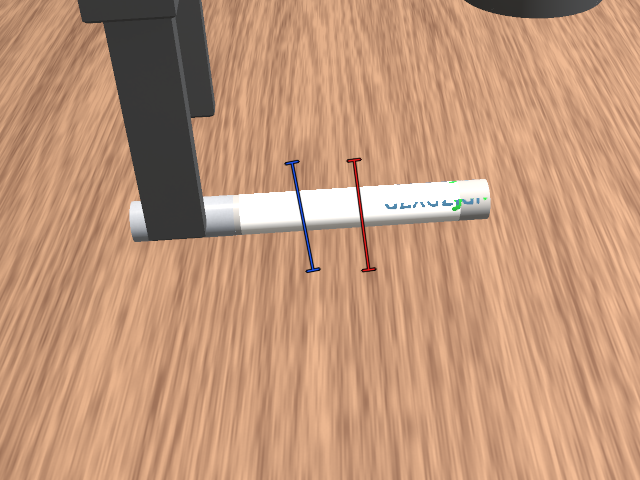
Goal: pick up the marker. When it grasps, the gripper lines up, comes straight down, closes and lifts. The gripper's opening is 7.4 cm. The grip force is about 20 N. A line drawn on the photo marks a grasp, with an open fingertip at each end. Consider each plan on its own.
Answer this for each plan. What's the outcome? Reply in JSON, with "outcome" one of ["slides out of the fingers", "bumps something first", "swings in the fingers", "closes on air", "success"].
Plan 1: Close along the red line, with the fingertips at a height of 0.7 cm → {"outcome": "success"}
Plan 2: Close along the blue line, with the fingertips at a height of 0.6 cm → {"outcome": "success"}
